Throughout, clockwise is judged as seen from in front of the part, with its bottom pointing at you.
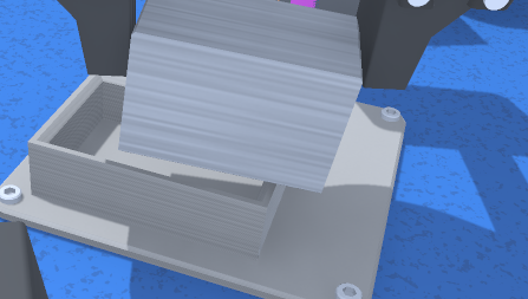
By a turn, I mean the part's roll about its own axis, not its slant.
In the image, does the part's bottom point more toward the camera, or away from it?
Away
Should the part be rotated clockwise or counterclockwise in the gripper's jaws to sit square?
Clockwise
